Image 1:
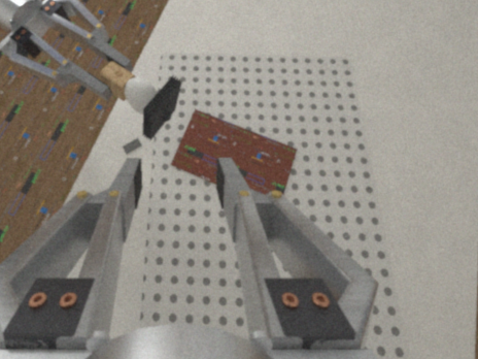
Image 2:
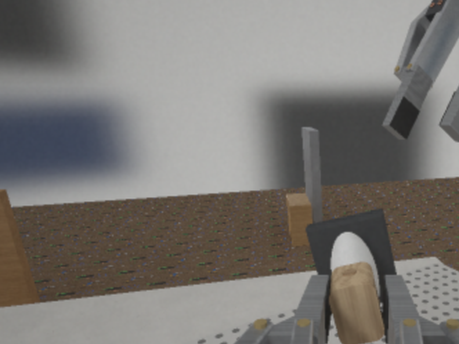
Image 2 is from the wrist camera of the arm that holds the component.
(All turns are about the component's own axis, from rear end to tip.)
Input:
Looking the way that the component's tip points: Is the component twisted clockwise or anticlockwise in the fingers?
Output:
Anticlockwise
